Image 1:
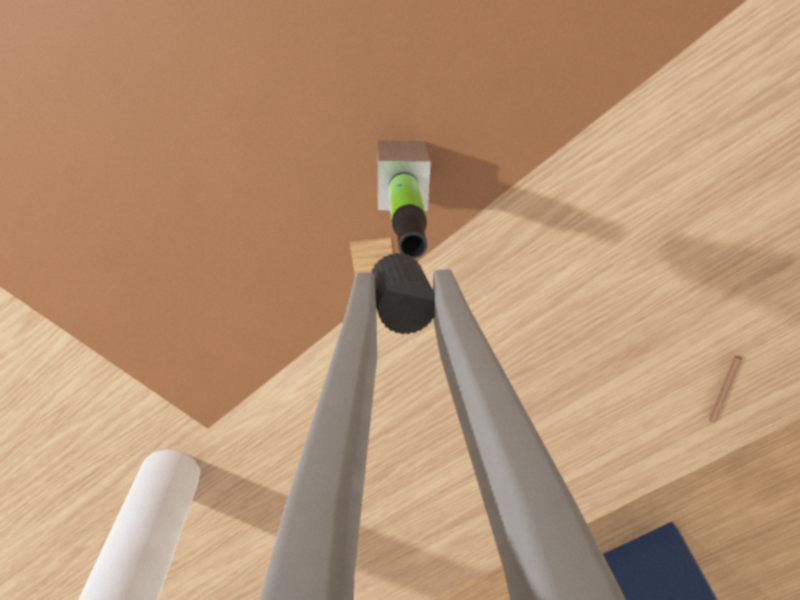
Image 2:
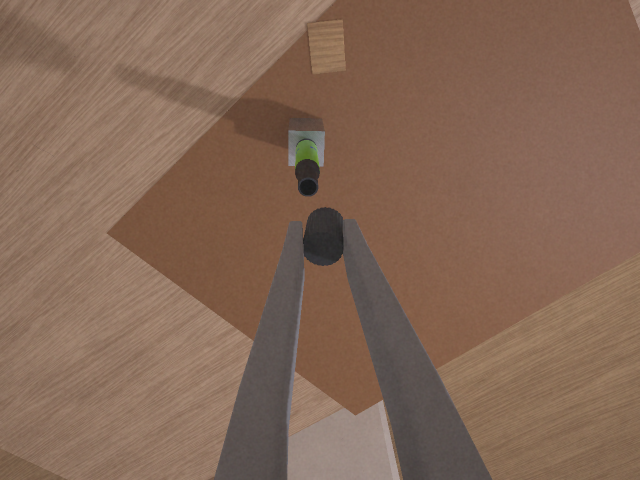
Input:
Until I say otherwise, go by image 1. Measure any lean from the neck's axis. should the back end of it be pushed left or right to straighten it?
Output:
left
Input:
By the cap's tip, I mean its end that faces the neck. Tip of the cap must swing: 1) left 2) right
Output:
2
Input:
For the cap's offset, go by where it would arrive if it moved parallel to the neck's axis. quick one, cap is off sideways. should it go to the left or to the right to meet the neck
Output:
to the right
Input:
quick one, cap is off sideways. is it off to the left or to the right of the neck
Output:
to the left
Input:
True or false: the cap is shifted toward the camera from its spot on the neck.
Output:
True
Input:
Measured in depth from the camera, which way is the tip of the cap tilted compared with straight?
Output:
Away from the camera
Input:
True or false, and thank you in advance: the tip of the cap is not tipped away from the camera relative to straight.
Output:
False
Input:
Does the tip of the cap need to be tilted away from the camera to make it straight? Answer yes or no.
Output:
no
